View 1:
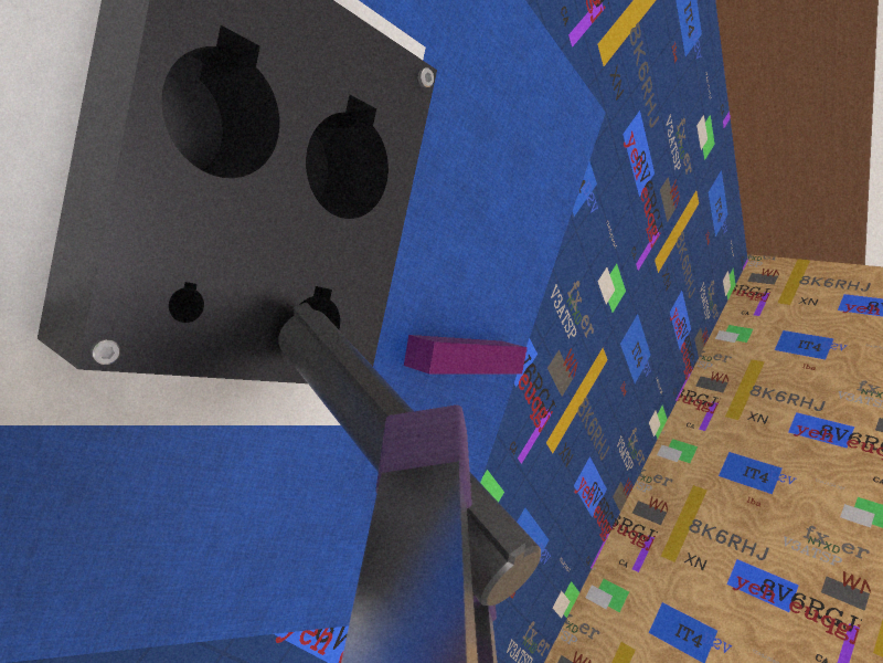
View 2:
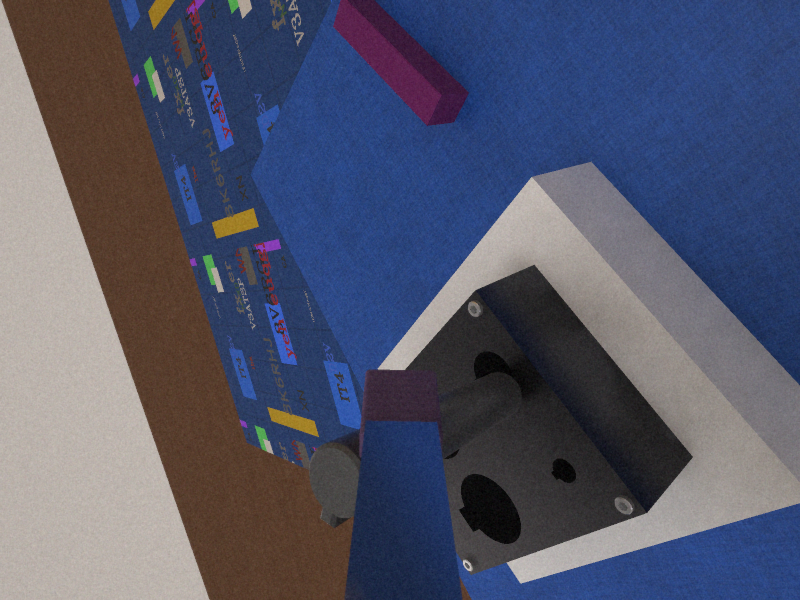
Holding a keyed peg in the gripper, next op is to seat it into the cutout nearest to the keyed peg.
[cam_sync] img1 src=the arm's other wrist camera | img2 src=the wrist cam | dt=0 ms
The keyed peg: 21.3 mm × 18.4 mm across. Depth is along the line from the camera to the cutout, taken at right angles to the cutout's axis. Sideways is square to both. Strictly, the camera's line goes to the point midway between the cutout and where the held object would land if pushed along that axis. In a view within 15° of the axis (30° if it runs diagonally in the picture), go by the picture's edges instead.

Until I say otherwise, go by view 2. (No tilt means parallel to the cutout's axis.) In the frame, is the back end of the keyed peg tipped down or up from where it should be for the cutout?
up
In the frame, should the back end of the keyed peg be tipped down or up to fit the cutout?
down
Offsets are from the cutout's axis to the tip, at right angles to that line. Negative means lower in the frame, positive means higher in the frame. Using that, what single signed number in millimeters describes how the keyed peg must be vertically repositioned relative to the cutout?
+8.3 mm
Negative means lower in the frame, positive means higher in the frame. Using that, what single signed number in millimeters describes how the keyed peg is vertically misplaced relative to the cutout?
-8.3 mm
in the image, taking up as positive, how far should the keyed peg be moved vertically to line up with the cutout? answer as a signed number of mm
+8.3 mm
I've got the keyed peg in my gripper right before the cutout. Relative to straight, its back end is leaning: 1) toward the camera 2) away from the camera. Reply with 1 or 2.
1
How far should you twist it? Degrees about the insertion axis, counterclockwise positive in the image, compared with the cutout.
-34
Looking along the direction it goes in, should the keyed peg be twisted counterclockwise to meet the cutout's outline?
No.
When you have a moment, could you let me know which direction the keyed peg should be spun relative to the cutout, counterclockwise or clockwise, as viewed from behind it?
Clockwise
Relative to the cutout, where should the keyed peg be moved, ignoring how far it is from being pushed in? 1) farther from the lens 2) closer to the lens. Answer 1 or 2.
1
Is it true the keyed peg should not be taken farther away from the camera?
No
